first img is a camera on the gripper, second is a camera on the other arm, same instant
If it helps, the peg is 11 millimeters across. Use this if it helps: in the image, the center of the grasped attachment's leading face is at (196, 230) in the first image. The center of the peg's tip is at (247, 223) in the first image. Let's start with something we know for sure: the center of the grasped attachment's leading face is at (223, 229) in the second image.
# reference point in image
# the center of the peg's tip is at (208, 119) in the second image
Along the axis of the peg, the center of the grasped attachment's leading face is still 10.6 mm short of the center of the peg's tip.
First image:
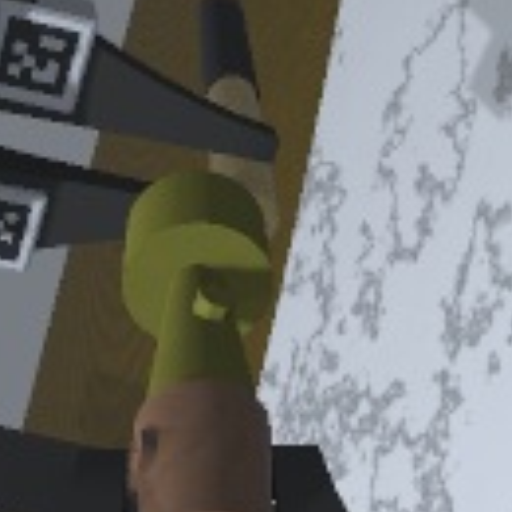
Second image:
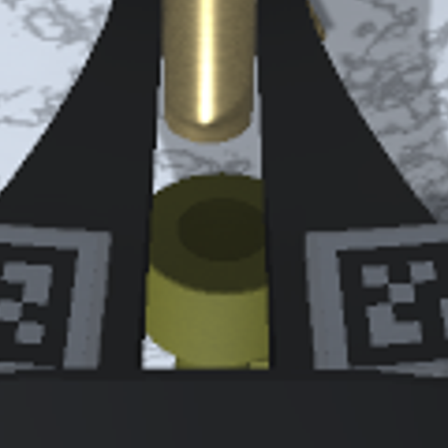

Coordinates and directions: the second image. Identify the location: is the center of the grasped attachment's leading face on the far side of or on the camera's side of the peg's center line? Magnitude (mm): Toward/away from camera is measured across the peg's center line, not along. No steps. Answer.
Camera's side, 9.8 mm
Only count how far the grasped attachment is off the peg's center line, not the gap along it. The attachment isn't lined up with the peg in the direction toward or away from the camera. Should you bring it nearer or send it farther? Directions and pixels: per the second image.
Farther
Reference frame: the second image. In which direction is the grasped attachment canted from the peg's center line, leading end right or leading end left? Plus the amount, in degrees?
Right, 1°
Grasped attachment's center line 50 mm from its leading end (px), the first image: (203, 447)
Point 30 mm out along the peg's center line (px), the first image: (259, 323)
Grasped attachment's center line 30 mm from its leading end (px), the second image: (215, 356)
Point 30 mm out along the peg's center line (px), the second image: (207, 266)
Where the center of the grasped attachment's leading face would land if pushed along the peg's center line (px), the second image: (224, 171)
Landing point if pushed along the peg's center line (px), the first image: (195, 199)
